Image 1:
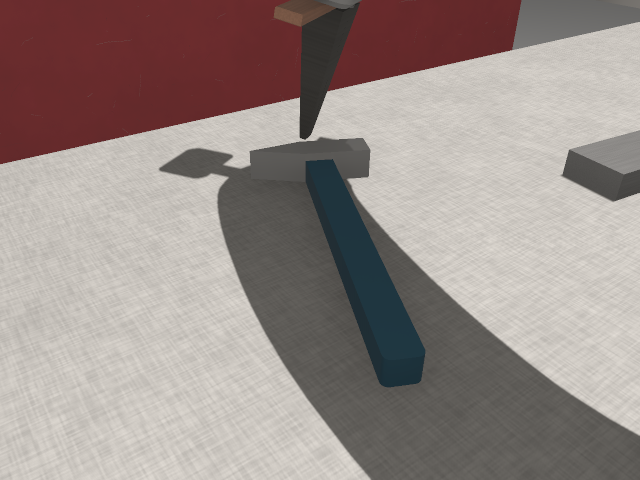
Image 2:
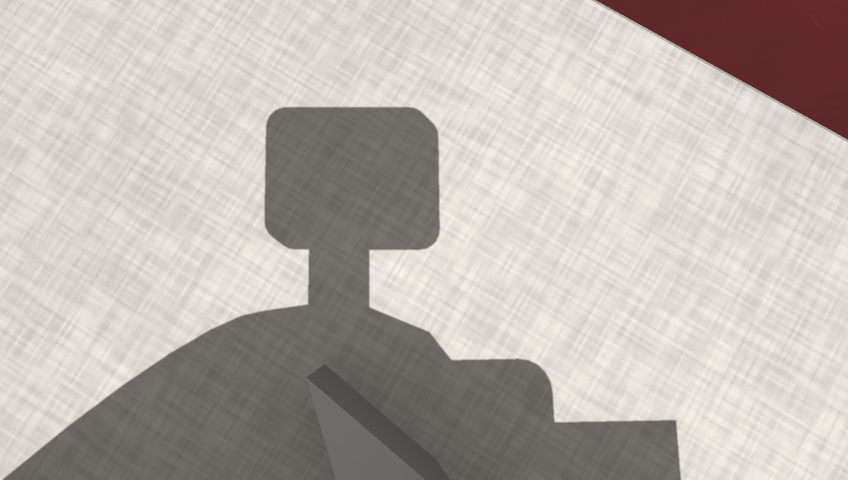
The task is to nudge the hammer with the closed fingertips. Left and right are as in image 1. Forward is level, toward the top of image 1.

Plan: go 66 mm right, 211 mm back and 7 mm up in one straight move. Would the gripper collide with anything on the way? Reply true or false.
false
